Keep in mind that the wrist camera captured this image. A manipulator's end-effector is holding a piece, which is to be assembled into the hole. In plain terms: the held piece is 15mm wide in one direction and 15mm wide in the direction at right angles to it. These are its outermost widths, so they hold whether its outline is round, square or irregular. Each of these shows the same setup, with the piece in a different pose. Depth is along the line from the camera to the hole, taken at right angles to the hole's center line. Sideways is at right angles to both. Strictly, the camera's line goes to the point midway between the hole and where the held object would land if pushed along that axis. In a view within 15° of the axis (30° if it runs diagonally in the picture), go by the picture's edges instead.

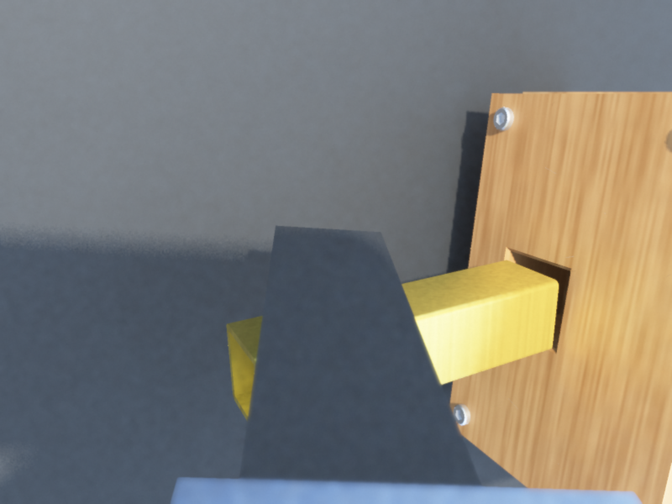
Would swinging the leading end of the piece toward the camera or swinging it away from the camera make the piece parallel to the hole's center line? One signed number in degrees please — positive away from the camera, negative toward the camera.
3

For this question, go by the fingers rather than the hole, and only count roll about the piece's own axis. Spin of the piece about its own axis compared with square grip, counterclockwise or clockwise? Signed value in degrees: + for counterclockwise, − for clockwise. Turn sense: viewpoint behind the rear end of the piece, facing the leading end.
4

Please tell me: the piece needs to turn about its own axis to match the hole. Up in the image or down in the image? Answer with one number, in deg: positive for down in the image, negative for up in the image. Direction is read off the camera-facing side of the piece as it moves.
-2

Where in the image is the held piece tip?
(527, 303)

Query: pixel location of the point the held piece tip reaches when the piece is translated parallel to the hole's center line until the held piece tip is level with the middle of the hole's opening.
(537, 302)

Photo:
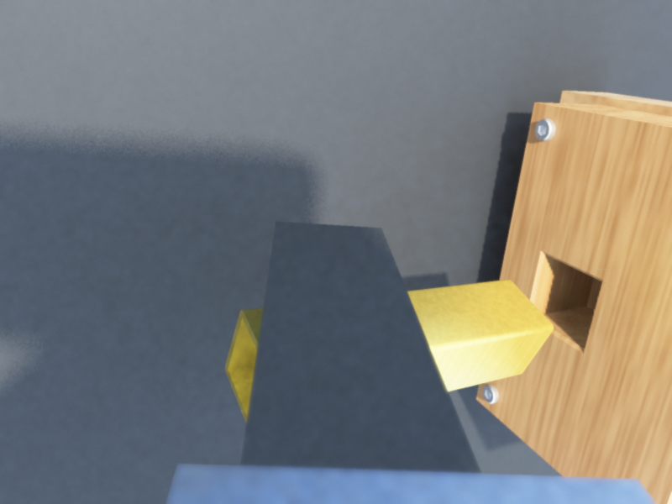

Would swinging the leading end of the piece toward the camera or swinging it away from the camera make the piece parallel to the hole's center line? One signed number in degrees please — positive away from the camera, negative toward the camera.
-6

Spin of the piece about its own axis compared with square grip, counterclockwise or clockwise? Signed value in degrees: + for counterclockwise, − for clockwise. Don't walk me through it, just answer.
-19

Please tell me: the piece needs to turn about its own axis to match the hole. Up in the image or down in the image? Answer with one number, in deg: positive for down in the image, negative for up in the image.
-19

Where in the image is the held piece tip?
(513, 326)

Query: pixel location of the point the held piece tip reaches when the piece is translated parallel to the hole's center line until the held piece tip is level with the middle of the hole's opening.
(571, 316)

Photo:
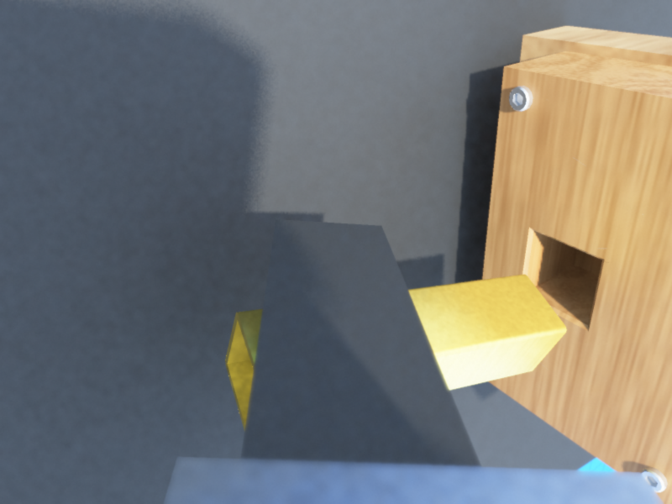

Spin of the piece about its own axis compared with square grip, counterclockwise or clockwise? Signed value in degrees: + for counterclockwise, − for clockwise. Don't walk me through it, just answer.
-25

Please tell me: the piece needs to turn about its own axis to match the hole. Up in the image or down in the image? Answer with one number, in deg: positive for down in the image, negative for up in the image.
-21

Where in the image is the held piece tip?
(527, 322)

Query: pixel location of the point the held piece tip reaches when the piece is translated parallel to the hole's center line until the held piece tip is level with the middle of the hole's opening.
(564, 300)

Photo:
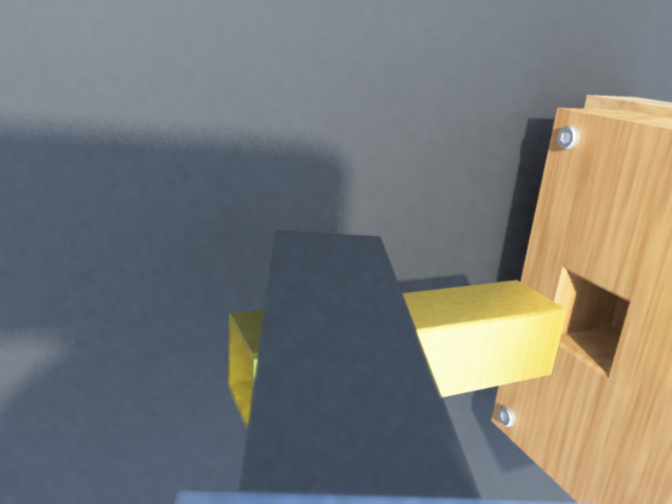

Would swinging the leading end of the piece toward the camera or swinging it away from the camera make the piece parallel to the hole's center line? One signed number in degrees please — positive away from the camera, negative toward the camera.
0

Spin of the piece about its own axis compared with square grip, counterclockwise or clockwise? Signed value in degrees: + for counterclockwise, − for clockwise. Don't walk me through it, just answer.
0

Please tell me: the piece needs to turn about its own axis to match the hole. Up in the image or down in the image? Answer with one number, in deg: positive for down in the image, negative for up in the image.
0

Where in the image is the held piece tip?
(531, 326)

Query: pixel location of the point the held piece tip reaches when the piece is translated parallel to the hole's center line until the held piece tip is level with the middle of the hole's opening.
(583, 317)

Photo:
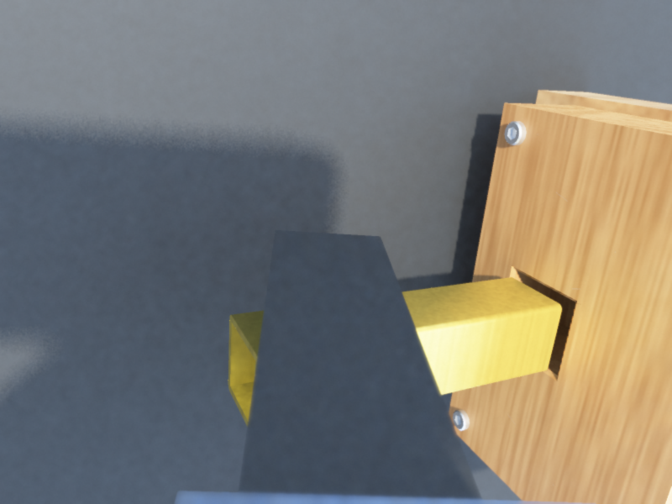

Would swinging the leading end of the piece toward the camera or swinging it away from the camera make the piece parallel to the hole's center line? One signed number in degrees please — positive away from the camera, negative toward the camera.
0

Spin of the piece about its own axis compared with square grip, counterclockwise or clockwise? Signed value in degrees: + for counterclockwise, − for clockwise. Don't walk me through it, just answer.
0

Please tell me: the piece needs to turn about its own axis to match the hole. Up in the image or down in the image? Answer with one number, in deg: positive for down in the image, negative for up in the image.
0

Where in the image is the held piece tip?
(527, 322)

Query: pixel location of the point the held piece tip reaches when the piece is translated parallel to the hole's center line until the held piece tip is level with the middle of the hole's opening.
(533, 321)
